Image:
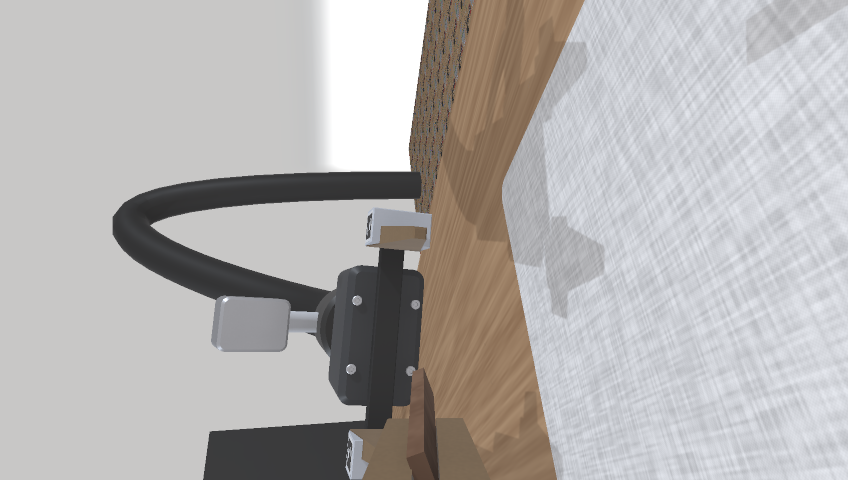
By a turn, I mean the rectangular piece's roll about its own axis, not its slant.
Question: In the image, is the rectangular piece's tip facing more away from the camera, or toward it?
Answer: Away
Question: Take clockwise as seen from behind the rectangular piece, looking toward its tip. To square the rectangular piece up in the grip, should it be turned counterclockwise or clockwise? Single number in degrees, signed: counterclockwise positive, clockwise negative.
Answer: -19
